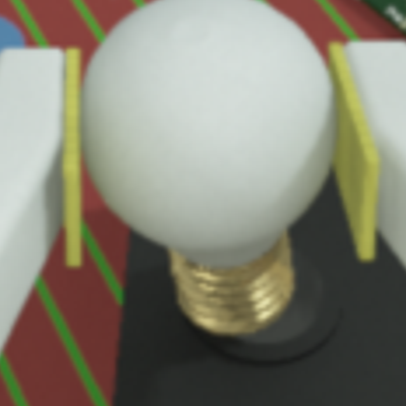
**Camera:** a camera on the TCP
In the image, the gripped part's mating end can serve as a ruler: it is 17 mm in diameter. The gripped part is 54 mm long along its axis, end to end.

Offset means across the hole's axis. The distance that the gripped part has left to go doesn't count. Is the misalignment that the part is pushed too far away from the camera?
No
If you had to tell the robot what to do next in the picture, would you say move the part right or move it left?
I'd say move it right.
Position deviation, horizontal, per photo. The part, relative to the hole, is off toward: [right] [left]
Left
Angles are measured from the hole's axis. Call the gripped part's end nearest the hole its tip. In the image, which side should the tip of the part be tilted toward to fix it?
Left
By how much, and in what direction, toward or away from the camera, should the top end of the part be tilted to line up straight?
2° away from the camera
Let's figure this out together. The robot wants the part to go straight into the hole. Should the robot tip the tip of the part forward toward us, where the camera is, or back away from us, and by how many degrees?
Forward toward us, 2 degrees.
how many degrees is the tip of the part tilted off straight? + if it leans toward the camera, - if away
-2°
